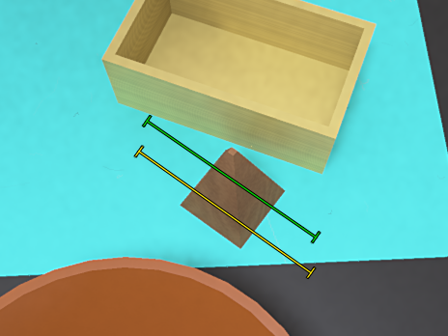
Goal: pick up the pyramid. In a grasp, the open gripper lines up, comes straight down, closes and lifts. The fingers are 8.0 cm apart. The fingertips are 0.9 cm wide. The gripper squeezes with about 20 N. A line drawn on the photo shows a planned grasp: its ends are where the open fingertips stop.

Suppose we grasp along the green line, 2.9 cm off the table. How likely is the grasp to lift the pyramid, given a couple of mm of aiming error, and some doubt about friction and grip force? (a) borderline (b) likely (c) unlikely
b
